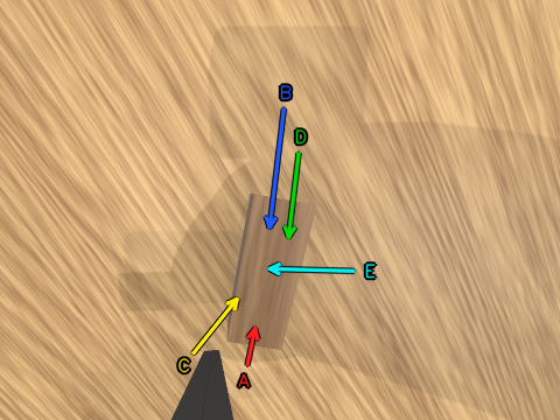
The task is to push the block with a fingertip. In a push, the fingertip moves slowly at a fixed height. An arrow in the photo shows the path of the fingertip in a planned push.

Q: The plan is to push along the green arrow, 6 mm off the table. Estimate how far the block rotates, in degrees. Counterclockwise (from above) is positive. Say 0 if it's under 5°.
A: -6
